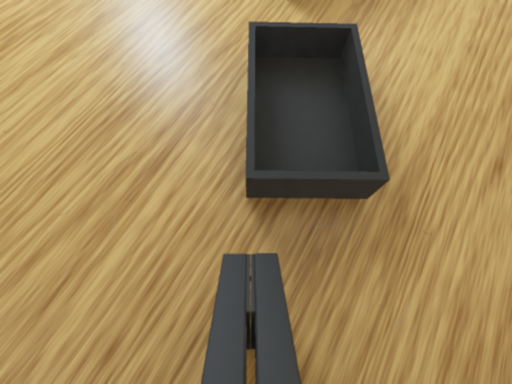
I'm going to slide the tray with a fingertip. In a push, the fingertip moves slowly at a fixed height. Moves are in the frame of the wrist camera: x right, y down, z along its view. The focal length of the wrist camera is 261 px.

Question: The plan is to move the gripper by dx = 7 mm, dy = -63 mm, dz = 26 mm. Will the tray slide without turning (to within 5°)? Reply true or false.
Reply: false

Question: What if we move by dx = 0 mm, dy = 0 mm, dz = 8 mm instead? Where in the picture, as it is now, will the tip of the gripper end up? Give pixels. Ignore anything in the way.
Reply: [250, 267]

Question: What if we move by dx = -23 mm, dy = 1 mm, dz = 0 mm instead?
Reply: [196, 274]

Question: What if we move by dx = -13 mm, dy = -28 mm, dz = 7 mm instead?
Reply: [221, 204]

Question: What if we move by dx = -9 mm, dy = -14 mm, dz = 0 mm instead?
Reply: [229, 239]

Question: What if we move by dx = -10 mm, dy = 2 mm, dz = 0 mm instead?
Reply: [226, 277]
